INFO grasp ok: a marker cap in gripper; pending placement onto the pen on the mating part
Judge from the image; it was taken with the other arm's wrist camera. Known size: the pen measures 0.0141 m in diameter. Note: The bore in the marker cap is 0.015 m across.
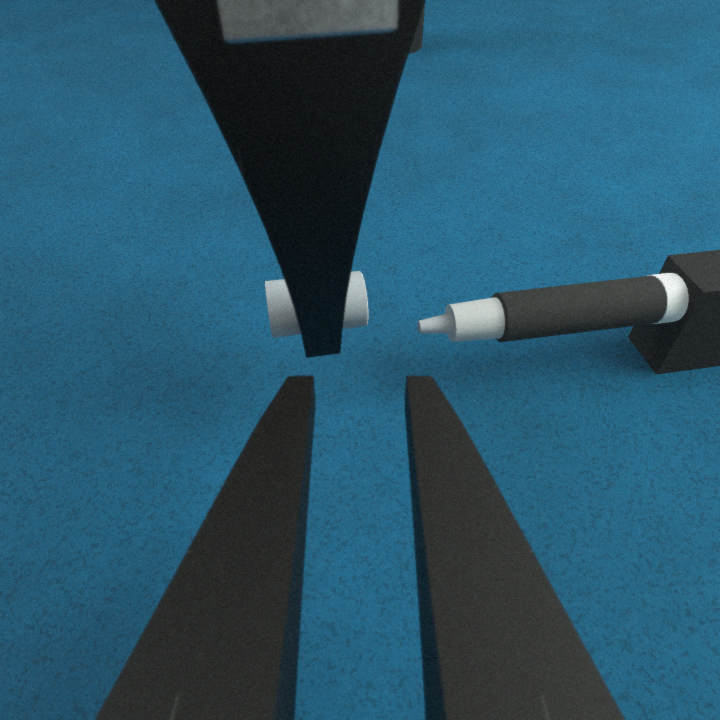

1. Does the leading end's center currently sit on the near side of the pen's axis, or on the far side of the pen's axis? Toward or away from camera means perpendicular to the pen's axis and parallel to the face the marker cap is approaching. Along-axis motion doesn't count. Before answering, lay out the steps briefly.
Leading end at [363, 298], pen at [419, 327]
Gap along the axis ≈ 19.0 mm
Pushed straight on, it lands at [422, 292]
Its miss has a component of 7.2 px to the near side
Scale that way ≈ 0.72 px/mm
Offset = 7.2 / 0.72 = 10.0 mm
=> Near side

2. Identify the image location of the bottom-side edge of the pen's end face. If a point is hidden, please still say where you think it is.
[419, 333]

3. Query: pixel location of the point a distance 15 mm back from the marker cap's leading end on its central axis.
[315, 304]

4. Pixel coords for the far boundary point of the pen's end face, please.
[417, 327]

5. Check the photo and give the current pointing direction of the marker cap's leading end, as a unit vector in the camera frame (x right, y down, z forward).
[0.98, -0.13, 0.13]

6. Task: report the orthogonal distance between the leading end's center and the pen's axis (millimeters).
14.9
